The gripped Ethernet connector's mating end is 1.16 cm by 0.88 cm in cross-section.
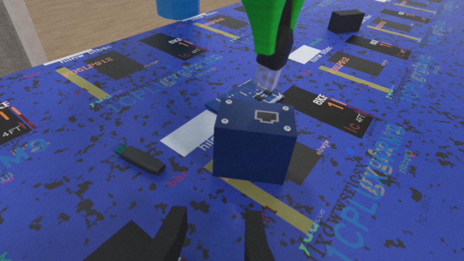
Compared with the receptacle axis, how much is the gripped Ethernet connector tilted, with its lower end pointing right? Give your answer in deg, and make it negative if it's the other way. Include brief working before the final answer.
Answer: Lower end at [264, 85]
30 mm back along its center line: [279, 35]
If it were straight, that would be at [272, 31]
The difference has a component of 6.7 px right
At about 2.08 px/mm, that's 6.7 / 2.08 = 3.2 mm
Its top leans asin(3.2 / 30) = 6° that way, so its lower end points left
Final answer: -6
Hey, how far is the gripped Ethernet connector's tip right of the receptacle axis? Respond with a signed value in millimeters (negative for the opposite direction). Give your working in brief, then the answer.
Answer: Lower end at [264, 85], receptacle at [266, 115]
Gap along the axis ≈ 20.9 mm
Pushed straight in, it lands at [259, 114]
Its miss has a component of 7.5 px left
Scale that way ≈ 1.65 px/mm
Offset = 7.5 / 1.65 = 4.5 mm
Final answer: -4.5
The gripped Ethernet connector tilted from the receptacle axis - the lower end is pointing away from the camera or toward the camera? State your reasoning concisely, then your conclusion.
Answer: Lower end at [264, 85]
30 mm back along its center line: [279, 35]
If it were straight, that would be at [272, 31]
The difference has a component of 2.0 px toward the camera
At about 0.74 px/mm, that's 2.0 / 0.74 = 2.7 mm
Its top leans asin(2.7 / 30) = 5° that way, so its lower end points away from the camera
Final answer: Away
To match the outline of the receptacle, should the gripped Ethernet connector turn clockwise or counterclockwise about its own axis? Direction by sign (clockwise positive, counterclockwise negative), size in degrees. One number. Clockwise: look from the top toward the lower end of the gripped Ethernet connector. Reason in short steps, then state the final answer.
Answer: Across its lower end, its midline runs from [255, 80] to [273, 89]
Matched to the receptacle, that would run from [254, 83] to [274, 87]
So it's rolled about 27° clockwise
Final answer: -27
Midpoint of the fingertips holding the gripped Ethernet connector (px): [274, 47]
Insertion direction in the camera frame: [-0.06, 0.77, 0.63]
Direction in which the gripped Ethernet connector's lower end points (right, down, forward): [-0.15, 0.69, 0.71]
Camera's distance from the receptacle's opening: 16.5 cm
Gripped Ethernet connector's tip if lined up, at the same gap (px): [272, 86]
